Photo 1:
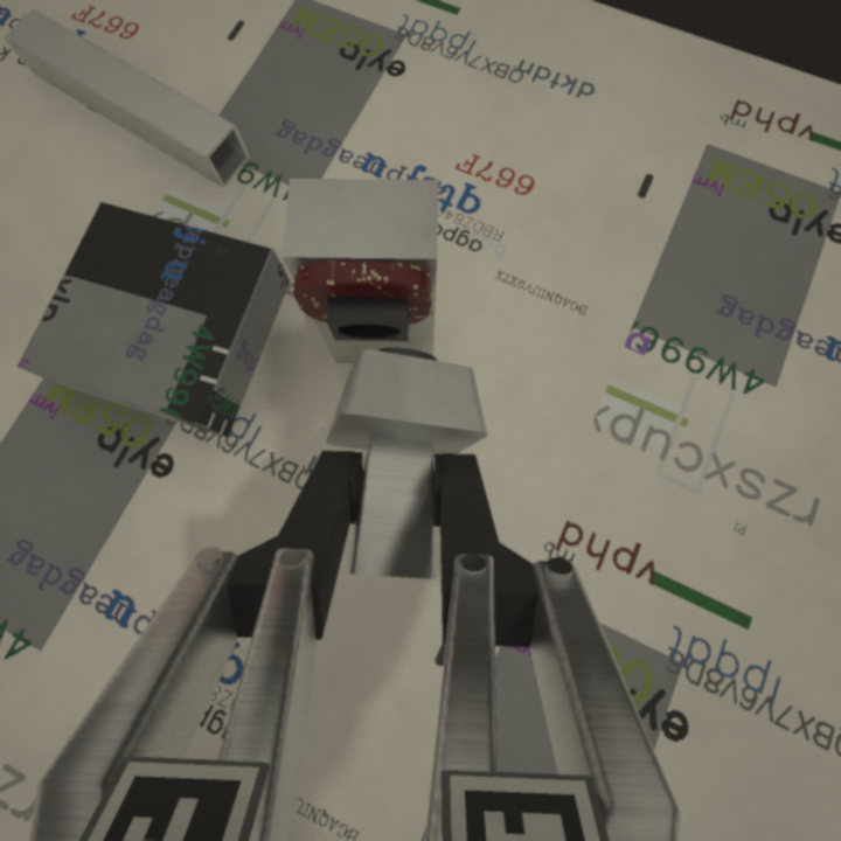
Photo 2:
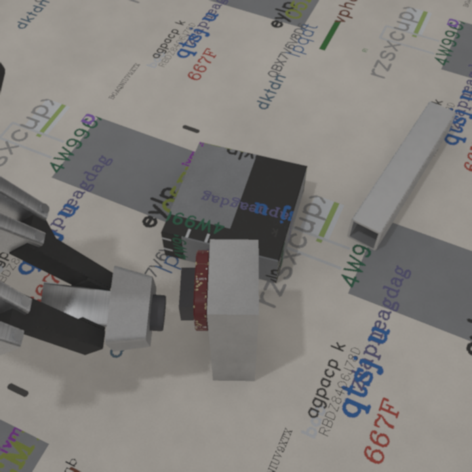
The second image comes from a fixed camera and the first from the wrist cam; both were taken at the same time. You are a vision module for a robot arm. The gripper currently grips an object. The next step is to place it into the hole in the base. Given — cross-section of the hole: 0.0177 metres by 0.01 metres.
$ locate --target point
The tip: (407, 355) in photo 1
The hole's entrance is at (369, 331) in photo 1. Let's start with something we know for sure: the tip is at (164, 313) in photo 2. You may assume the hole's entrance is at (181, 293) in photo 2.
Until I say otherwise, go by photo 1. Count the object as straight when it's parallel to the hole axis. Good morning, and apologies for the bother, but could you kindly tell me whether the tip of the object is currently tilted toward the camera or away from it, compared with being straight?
Away

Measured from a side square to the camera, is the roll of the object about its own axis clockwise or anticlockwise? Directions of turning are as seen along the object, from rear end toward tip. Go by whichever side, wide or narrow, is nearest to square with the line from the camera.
clockwise

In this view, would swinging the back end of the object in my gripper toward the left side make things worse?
Yes

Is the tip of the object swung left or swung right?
It's swung right.

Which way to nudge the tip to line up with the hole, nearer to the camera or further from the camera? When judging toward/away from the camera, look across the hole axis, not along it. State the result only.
further

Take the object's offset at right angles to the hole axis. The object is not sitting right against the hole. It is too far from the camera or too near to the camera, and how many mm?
Too near to the camera, by 1.8 mm.

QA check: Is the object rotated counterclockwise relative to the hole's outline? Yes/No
No

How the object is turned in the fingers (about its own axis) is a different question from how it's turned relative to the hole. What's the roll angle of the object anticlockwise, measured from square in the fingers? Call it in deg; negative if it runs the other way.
-16
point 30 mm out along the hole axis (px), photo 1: (363, 437)
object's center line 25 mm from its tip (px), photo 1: (400, 444)
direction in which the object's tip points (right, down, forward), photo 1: [0.07, -0.95, 0.29]
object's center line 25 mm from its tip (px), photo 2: (111, 309)
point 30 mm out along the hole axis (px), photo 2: (119, 293)
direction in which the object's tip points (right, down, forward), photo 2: [1.00, 0.07, 0.02]
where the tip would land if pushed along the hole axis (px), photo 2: (179, 313)
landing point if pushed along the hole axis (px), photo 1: (408, 331)

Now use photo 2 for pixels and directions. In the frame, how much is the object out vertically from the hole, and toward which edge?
9.3 mm, toward the bottom edge

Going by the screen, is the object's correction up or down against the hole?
The correction is up on the screen.
